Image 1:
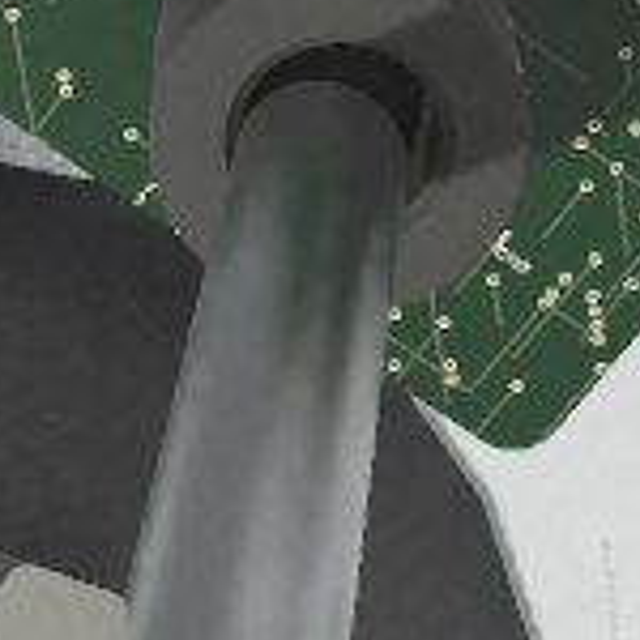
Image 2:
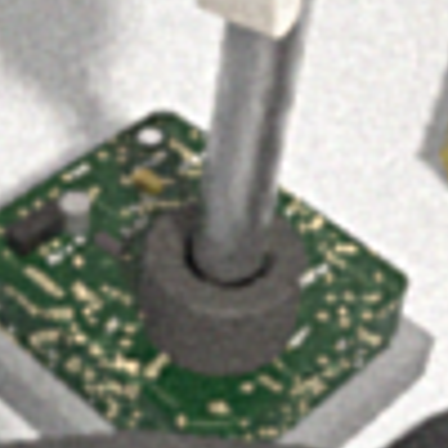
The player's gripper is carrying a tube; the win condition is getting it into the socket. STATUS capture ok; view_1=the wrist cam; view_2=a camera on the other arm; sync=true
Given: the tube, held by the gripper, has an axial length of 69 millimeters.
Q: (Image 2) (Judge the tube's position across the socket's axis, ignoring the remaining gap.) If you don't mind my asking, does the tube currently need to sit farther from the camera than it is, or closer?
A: farther
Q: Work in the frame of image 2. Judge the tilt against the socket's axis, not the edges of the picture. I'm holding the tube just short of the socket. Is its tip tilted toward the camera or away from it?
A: Away from the camera.
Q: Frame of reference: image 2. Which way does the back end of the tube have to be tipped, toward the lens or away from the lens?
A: Away from the lens
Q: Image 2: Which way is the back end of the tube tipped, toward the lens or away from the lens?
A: Toward the lens
